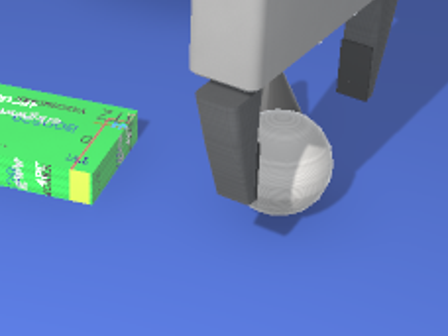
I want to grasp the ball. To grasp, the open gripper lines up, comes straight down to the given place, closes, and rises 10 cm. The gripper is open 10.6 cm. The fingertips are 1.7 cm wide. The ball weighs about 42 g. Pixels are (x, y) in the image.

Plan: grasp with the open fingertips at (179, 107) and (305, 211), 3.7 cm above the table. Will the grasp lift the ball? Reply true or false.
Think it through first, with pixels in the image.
Way in: clear.
The fingers overlap it by 0.8 cm from their tips.
They meet a corner or a slope.
That's too steep for friction to hold.
Answer: false
